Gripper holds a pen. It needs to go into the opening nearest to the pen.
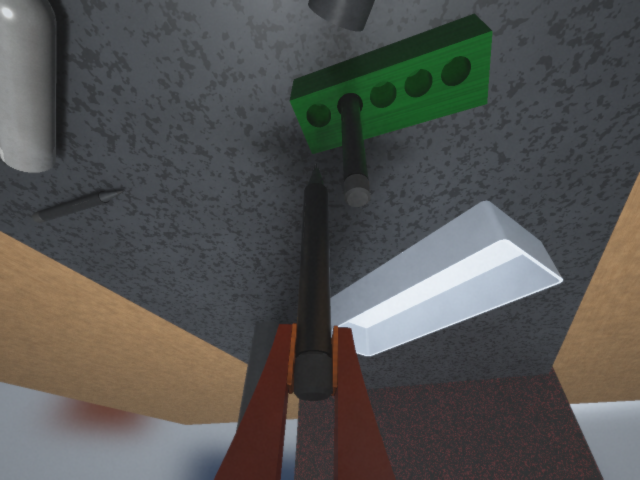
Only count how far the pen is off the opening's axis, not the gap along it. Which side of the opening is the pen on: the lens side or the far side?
the far side

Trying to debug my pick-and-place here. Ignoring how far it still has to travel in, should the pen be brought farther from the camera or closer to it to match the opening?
Closer

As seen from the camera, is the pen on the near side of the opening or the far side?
far
